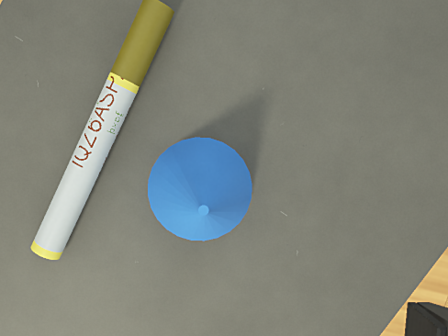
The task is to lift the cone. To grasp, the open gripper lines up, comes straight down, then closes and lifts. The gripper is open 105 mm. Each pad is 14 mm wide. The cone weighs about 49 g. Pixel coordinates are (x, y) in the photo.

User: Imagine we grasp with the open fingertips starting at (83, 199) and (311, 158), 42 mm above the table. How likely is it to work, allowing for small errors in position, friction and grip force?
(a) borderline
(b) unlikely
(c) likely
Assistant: a
